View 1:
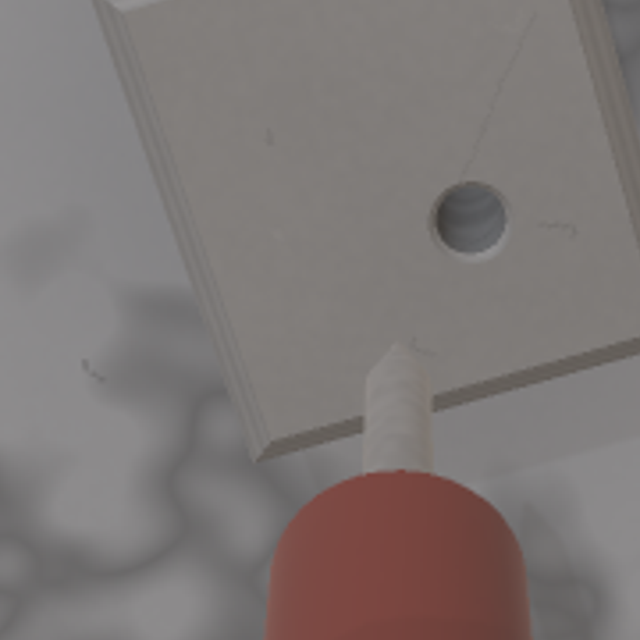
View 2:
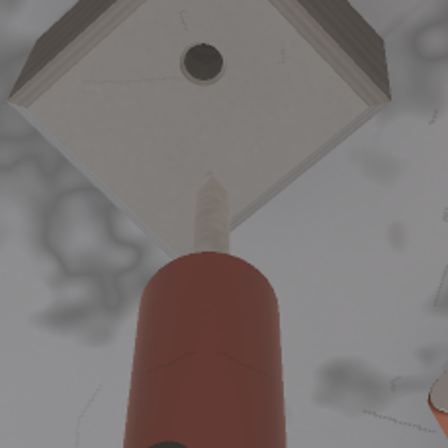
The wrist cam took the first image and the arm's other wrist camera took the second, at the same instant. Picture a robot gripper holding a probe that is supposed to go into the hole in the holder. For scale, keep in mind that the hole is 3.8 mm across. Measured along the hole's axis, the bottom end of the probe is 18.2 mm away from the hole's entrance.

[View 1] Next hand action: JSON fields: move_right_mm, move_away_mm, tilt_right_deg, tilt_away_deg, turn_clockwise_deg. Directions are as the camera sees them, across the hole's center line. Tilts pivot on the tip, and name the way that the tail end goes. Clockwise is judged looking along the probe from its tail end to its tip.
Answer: {"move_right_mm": 4.1, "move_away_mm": 0.1, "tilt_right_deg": 1, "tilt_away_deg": -3, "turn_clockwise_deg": 0}
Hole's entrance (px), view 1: [471, 222]
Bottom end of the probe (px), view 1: [398, 347]
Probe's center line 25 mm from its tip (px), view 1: [398, 604]
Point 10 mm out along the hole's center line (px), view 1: [478, 284]
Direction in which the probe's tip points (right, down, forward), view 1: [0.00, -0.42, 0.91]
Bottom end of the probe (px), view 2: [212, 178]
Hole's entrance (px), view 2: [203, 63]
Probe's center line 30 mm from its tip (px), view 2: [207, 362]
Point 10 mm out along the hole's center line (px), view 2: [195, 102]
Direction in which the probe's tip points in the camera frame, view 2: [0.00, -0.42, 0.91]
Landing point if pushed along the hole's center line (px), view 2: [224, 98]
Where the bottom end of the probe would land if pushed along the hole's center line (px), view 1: [394, 227]
